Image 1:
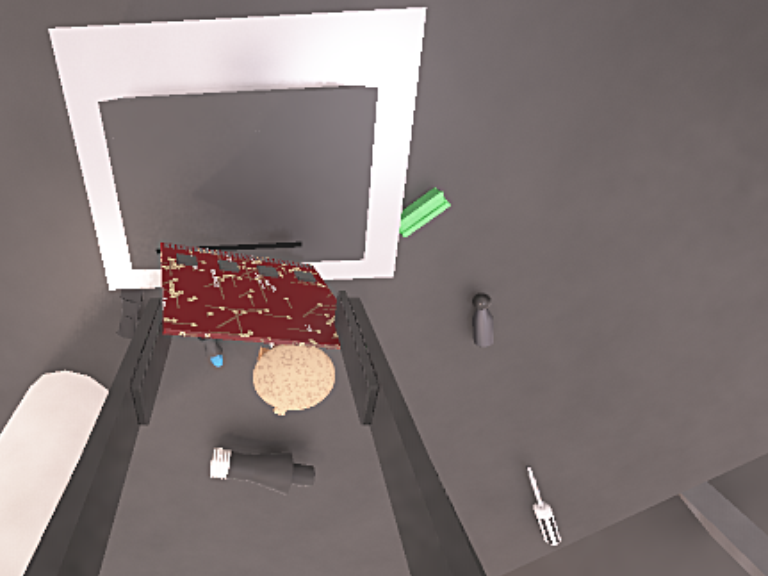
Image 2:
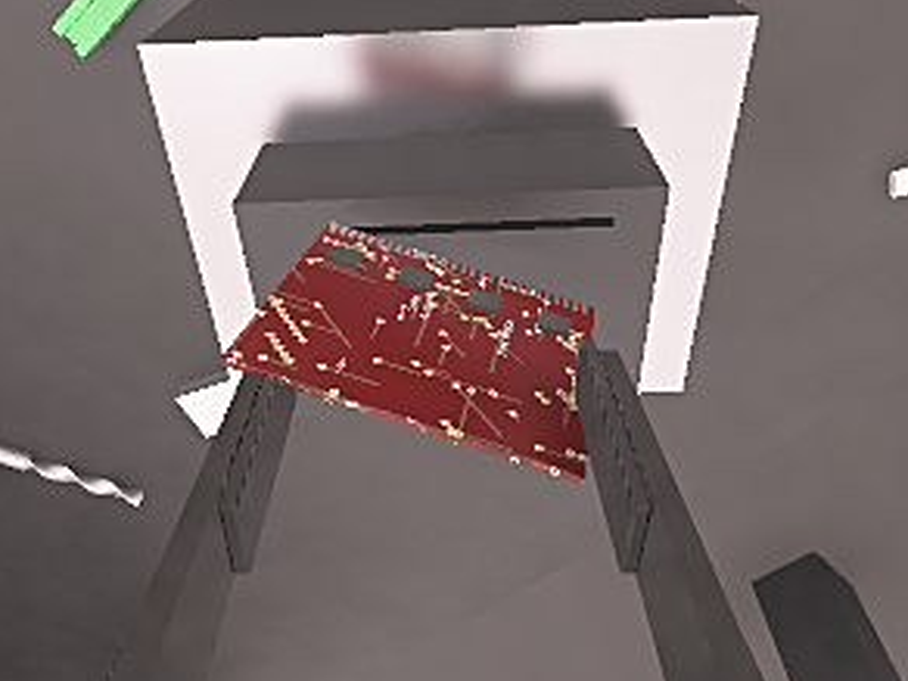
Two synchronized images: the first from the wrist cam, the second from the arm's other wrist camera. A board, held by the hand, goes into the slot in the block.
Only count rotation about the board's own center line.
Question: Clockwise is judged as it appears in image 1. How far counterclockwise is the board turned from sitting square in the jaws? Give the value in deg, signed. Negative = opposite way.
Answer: -14
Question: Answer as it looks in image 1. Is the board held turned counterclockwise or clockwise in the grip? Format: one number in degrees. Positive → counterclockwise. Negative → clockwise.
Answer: -14
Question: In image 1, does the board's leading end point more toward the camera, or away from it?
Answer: away
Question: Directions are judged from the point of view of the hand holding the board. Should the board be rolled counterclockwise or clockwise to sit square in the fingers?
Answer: counterclockwise
